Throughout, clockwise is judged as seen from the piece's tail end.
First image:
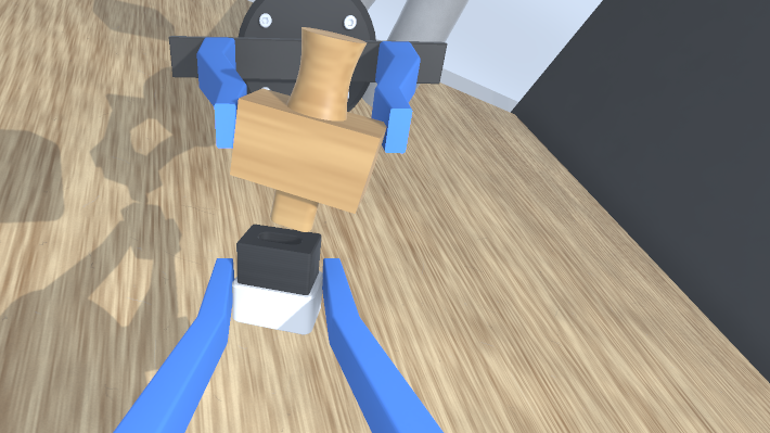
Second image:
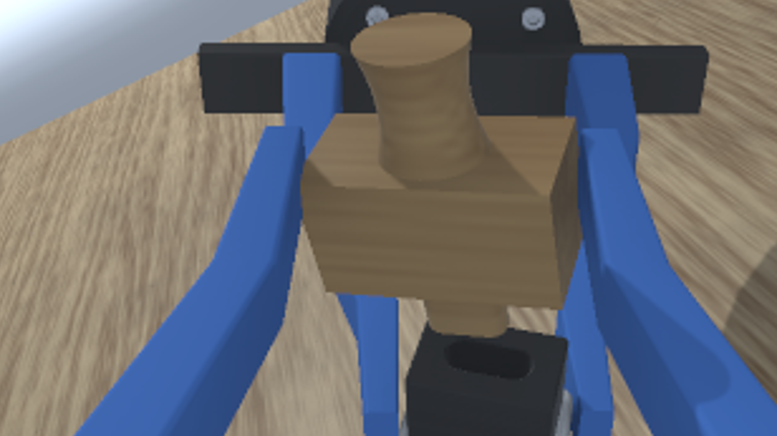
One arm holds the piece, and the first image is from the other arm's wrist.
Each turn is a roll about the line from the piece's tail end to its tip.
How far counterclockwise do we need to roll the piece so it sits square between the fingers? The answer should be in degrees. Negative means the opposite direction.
16
